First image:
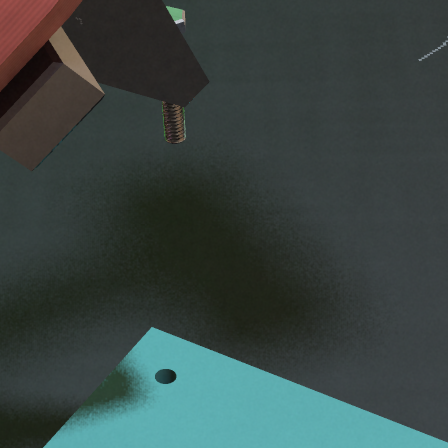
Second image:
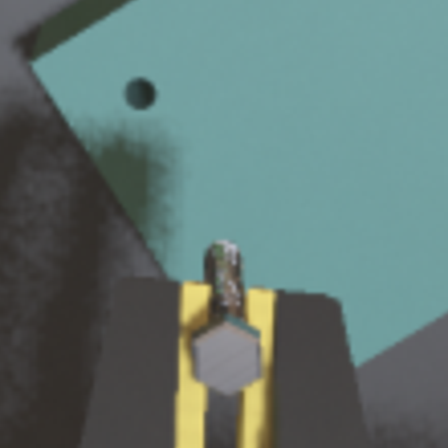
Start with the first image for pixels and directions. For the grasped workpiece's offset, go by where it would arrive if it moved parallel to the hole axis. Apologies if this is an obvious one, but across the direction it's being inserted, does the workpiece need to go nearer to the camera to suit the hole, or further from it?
further

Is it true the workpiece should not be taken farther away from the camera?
No

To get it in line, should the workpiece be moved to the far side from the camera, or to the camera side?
To the far side from the camera, 6.0 mm.

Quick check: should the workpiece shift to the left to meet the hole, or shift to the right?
It should shift to the left.

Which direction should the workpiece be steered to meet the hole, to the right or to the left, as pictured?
It should be steered to the left.

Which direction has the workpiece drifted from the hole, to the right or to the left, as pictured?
It has drifted to the right.
